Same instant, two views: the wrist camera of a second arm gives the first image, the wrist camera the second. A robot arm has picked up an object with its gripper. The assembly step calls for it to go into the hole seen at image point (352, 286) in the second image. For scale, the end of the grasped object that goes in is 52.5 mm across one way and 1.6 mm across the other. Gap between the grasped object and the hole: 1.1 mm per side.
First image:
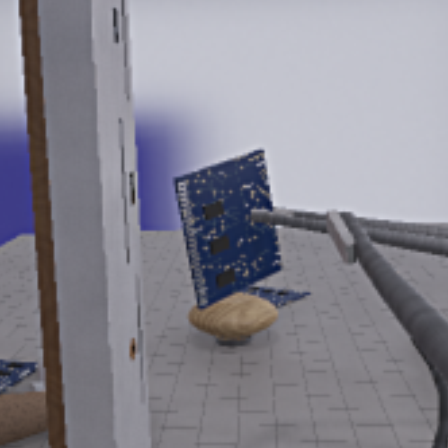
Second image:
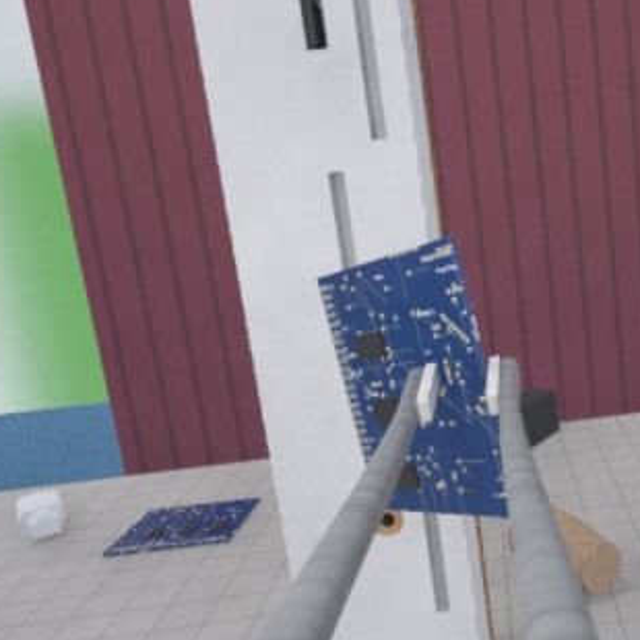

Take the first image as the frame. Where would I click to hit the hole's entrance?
(124, 191)

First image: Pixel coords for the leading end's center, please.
(187, 245)

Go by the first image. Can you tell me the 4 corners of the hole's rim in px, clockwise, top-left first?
(119, 118), (122, 118), (129, 262), (126, 264)

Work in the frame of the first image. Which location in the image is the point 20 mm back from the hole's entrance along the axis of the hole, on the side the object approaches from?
(177, 190)

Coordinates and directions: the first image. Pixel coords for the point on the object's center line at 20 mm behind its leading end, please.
(226, 229)

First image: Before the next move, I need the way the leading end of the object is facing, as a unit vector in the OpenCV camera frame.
[-0.74, 0.29, -0.60]

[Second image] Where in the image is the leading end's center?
(349, 394)

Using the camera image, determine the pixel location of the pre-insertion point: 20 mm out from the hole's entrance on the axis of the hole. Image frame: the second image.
(328, 298)

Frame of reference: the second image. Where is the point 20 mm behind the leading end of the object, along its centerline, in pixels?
(403, 388)

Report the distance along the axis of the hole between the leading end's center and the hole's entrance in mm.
22 mm

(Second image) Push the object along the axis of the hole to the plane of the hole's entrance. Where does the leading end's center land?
(373, 369)

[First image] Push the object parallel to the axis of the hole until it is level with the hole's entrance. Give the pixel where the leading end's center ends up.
(129, 246)

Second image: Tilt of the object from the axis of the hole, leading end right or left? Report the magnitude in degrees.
46° left

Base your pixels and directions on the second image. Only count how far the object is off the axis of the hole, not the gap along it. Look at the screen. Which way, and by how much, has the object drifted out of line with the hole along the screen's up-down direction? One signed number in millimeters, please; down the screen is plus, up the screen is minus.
+21 mm

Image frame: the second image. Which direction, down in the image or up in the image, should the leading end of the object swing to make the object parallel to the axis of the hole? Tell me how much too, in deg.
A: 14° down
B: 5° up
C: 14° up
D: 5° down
C

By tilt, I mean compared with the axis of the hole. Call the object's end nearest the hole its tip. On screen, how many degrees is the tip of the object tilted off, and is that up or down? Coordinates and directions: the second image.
14°, down

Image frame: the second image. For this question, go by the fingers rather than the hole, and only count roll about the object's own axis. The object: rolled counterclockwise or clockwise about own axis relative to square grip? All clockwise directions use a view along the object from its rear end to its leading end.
counterclockwise

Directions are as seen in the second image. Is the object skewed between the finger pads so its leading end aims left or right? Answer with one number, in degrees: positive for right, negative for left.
-46

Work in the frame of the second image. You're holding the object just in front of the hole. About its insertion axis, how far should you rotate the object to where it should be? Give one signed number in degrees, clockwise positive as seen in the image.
+5°
